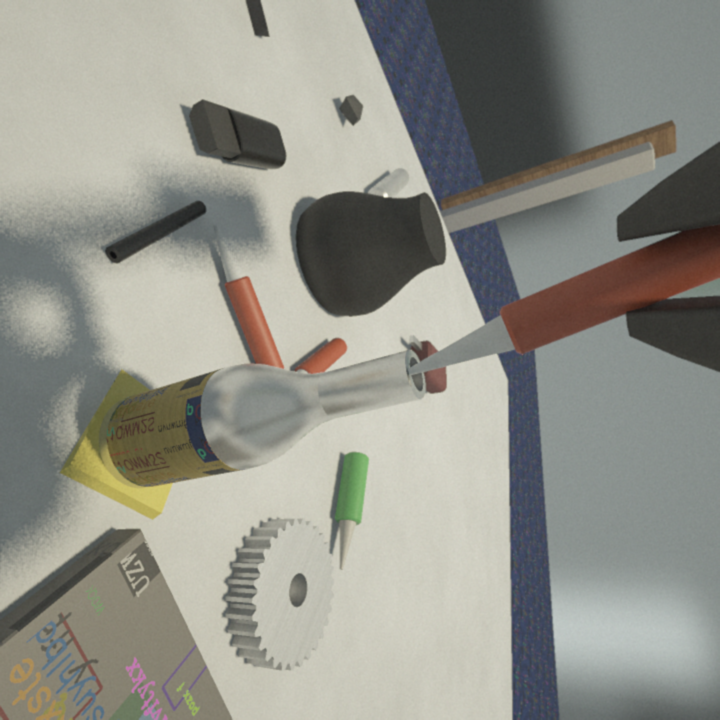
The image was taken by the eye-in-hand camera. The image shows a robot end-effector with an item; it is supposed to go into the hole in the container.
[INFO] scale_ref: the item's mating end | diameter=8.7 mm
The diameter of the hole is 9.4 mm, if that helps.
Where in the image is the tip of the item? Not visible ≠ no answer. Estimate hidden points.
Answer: (409, 371)

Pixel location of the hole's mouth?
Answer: (416, 374)

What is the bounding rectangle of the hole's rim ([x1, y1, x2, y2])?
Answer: [409, 356, 423, 391]

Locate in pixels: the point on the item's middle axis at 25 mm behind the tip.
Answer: (505, 332)

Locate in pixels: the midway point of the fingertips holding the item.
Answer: (633, 272)

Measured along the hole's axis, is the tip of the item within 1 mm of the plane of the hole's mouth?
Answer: yes

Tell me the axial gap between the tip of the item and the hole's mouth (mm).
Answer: 0

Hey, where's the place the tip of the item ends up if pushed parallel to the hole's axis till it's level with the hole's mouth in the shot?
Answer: (408, 372)

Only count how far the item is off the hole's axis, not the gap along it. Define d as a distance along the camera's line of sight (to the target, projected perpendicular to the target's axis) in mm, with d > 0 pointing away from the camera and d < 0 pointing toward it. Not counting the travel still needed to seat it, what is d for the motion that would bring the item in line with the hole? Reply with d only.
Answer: 6

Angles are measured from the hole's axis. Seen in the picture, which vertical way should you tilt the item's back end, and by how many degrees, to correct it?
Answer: Down, 8°

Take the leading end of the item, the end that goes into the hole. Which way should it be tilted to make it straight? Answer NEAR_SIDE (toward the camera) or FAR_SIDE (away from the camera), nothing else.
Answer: FAR_SIDE

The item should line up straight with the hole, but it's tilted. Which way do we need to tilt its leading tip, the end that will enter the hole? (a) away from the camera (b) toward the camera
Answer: a

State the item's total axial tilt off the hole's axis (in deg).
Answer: 9
